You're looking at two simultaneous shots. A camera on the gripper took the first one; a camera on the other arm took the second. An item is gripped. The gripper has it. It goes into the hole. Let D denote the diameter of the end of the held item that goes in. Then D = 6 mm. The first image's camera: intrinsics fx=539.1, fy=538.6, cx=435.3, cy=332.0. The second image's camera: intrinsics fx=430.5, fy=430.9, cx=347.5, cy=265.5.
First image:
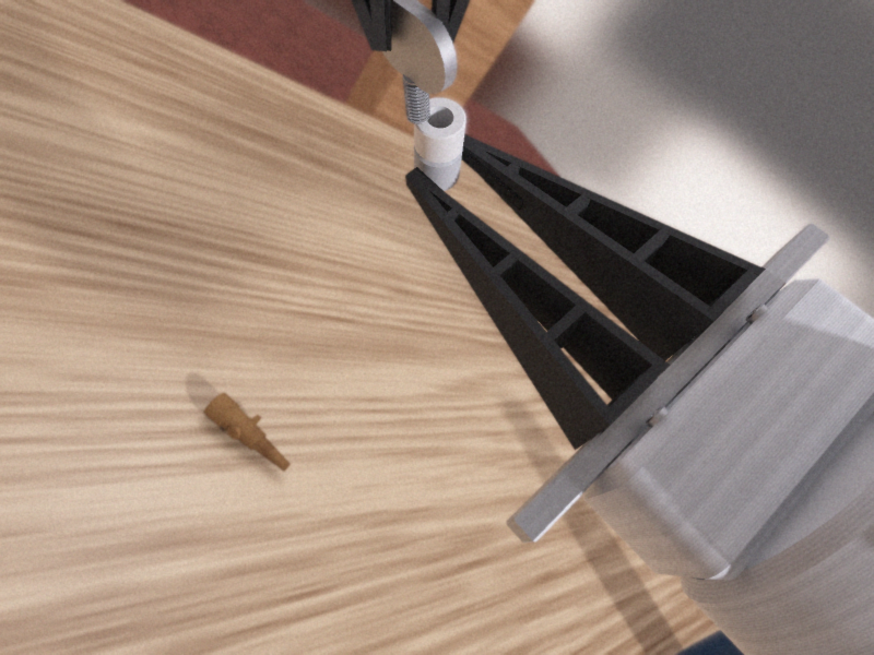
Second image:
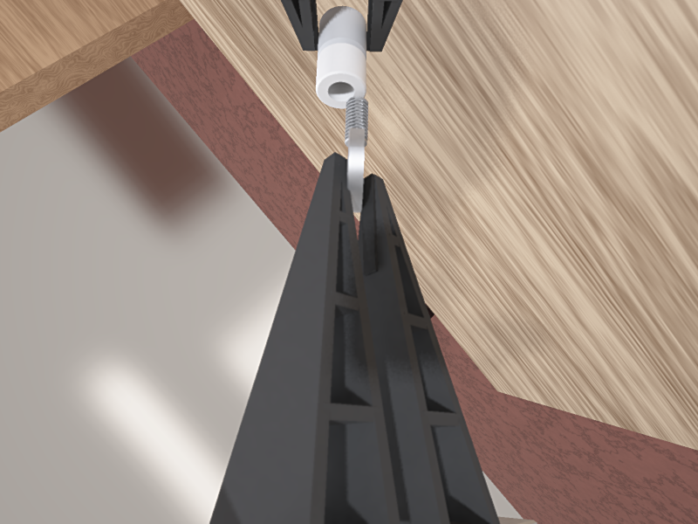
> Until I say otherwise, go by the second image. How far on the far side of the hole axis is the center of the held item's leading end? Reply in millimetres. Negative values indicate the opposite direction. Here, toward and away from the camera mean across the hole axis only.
+3
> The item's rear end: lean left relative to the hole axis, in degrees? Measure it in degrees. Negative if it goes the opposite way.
+1
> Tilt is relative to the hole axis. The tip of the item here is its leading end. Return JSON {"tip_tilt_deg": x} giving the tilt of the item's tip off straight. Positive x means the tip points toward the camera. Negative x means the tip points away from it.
{"tip_tilt_deg": 6}
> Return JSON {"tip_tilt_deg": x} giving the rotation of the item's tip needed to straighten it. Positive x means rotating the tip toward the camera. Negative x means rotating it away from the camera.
{"tip_tilt_deg": -6}
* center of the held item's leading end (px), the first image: [418, 116]
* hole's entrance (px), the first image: [440, 117]
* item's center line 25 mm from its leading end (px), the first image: [411, 19]
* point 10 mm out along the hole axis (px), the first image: [441, 85]
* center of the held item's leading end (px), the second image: [357, 102]
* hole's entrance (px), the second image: [341, 91]
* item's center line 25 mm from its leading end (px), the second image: [354, 191]
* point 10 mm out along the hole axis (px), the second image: [340, 124]
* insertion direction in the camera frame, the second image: [0.02, -0.93, 0.36]
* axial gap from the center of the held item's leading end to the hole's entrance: 0 mm
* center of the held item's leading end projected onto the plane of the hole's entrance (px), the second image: [357, 101]
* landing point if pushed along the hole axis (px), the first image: [418, 117]
